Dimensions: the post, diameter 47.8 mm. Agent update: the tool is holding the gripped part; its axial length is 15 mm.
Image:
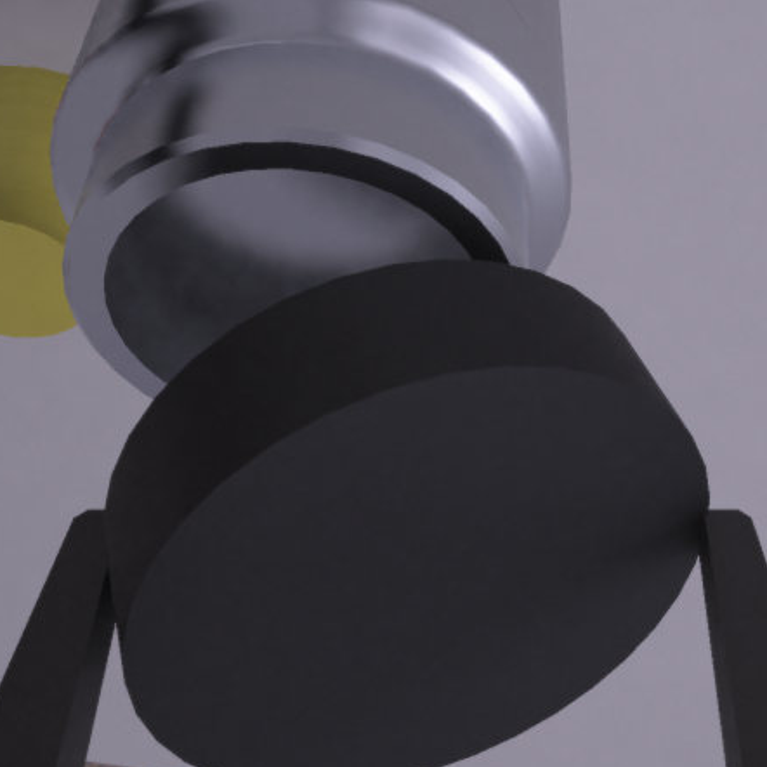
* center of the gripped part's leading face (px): [390, 482]
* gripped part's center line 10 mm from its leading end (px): [421, 561]
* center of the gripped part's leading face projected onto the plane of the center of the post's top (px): [399, 349]
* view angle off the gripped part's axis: 49 deg
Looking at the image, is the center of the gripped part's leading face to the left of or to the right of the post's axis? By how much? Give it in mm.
right, 10.9 mm
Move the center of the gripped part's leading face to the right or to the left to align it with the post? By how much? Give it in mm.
left, 10.9 mm
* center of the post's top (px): [298, 311]
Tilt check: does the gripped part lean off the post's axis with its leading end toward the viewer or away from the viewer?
away
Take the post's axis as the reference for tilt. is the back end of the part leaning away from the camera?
no
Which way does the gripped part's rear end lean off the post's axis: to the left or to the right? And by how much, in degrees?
right, 18 deg
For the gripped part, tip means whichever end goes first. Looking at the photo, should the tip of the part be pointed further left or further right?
It should be pointed further right.
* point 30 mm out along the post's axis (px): [260, 571]
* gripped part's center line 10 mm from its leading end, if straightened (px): [384, 574]
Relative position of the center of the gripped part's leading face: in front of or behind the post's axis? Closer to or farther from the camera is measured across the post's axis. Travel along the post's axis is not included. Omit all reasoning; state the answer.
behind
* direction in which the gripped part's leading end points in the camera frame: [-0.34, -0.56, 0.75]
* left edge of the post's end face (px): [70, 289]
